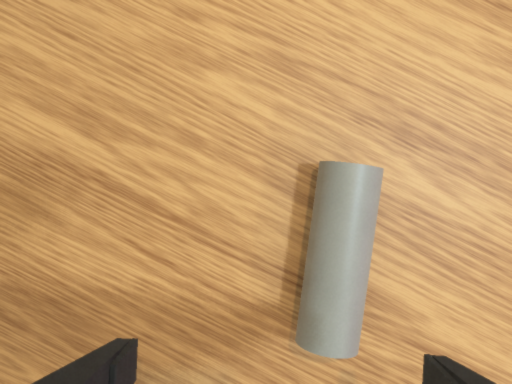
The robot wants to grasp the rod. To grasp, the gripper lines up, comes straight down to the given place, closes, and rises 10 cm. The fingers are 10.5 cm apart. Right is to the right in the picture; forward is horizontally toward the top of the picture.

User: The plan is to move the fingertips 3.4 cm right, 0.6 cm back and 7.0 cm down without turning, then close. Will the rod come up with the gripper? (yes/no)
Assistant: no
